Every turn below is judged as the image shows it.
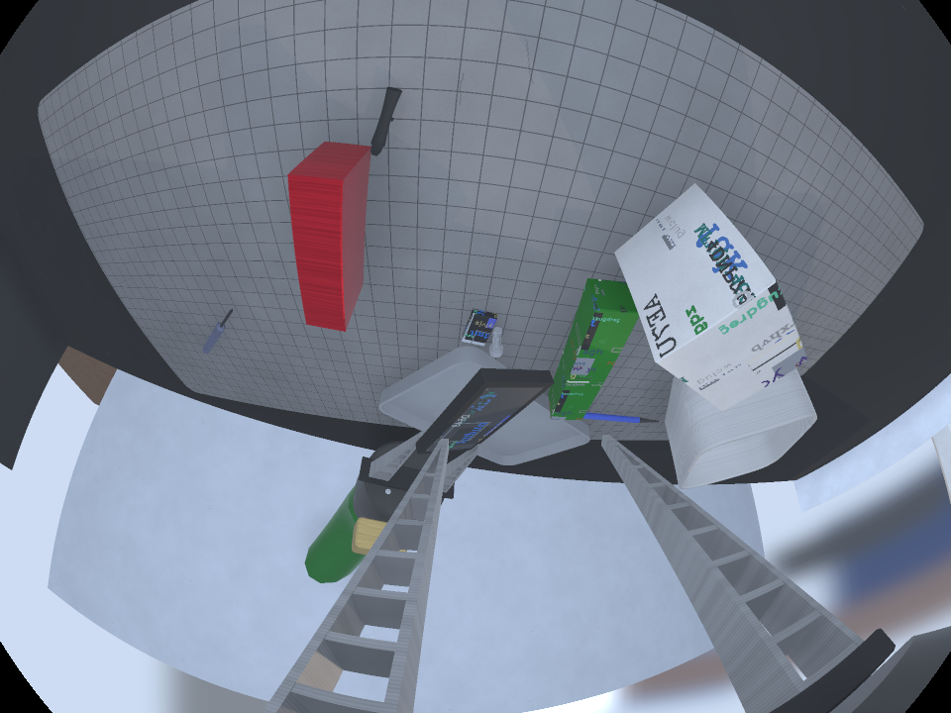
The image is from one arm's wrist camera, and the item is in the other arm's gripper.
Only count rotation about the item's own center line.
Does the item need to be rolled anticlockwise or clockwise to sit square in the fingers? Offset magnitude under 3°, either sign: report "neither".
clockwise
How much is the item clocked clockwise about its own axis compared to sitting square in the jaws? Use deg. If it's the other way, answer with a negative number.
-17
